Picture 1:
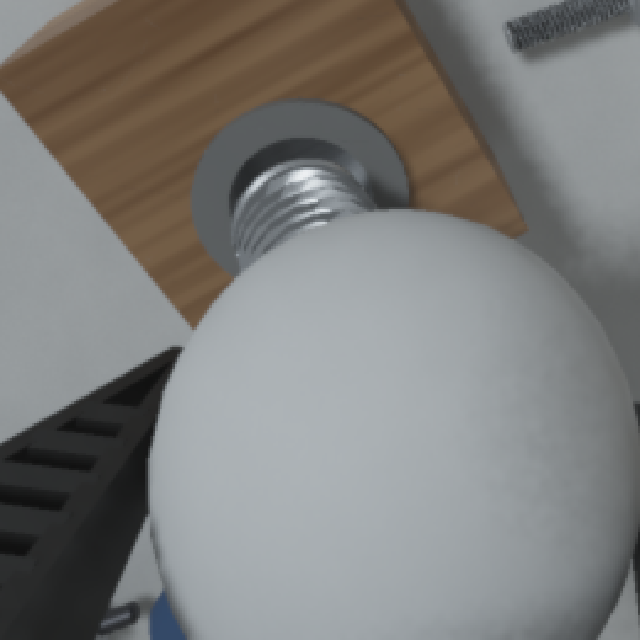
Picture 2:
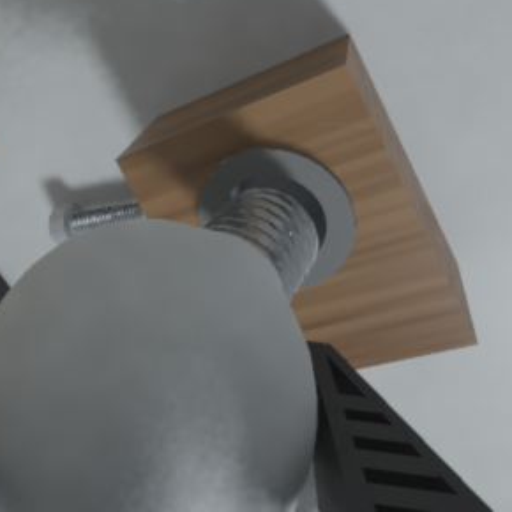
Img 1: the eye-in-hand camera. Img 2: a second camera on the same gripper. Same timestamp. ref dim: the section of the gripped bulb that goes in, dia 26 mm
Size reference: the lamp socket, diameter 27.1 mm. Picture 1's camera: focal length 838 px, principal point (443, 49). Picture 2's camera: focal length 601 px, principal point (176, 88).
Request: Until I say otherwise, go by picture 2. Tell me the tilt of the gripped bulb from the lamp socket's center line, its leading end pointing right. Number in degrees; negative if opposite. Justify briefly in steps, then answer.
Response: Leading end at (270, 232)
50 mm back along its center line: (171, 356)
If it were straight, that would be at (229, 375)
The difference has a component of 61.7 px left
At about 5.65 px/mm, that's 61.7 / 5.65 = 10.9 mm
Its back end leans asin(10.9 / 50) = 13° that way, so its leading end points right
So: 13
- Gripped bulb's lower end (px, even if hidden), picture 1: (300, 219)
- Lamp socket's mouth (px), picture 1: (301, 202)
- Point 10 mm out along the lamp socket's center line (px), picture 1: (300, 229)
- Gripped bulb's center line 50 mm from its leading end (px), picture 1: (377, 399)
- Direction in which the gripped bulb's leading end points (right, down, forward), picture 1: [-0.35, -0.29, 0.89]
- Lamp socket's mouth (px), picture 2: (273, 222)
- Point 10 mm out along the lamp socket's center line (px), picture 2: (268, 242)
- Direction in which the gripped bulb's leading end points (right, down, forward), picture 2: [0.49, -0.25, 0.83]
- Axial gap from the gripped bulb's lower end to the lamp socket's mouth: 5.8 mm
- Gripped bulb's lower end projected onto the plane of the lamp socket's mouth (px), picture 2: (273, 221)
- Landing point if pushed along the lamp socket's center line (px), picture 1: (301, 204)
